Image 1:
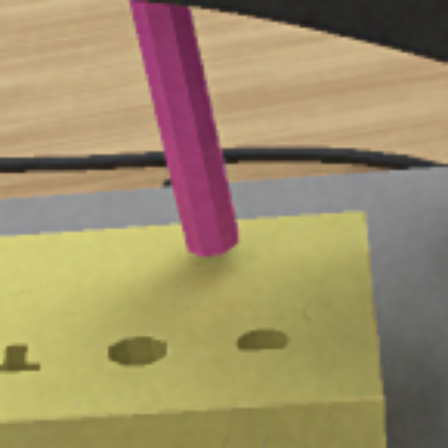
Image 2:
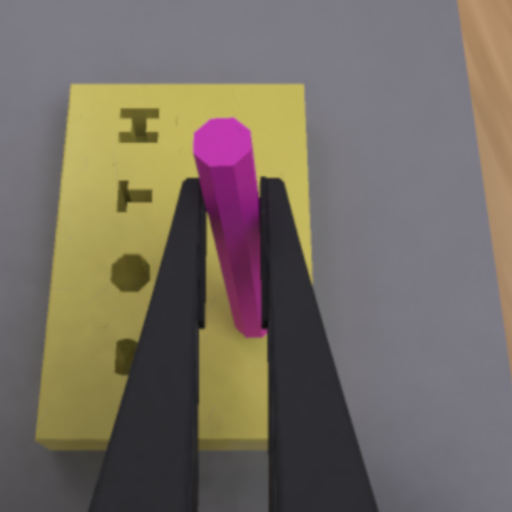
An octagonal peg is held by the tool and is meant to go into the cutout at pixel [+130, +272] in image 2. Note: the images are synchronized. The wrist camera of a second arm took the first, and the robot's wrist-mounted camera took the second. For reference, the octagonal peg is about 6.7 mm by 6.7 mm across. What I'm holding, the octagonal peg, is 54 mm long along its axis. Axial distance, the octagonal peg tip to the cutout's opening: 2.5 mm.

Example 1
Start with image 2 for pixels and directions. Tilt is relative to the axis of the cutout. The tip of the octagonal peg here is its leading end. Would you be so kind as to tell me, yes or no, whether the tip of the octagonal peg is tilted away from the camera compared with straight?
No
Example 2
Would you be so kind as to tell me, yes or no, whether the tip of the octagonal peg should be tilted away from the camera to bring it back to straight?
Yes
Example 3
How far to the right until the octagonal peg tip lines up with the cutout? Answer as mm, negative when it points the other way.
-20
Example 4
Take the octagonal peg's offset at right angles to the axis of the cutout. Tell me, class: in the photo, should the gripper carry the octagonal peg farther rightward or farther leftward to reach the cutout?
It should carry it farther leftward.
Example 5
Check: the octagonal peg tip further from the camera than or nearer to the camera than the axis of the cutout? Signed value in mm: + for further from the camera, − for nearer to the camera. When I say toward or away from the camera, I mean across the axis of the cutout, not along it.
-13
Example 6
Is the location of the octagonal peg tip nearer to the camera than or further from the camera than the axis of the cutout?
nearer
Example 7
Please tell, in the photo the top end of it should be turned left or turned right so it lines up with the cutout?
right
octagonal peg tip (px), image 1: (213, 241)
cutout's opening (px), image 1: (138, 350)
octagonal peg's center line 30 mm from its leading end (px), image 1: (166, 33)
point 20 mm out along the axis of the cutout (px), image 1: (122, 201)
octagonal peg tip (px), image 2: (254, 319)
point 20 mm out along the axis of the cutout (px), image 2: (116, 232)
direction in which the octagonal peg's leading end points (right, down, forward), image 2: [0.09, 0.53, 0.84]
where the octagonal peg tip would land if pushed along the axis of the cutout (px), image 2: (254, 323)
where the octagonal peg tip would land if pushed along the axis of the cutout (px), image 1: (214, 258)
